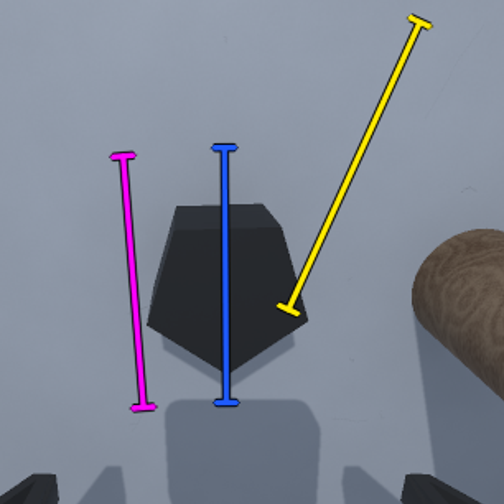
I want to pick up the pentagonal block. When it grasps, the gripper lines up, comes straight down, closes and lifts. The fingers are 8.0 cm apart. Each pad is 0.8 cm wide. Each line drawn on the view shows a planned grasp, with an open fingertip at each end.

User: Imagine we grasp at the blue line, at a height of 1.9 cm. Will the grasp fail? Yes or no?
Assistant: No
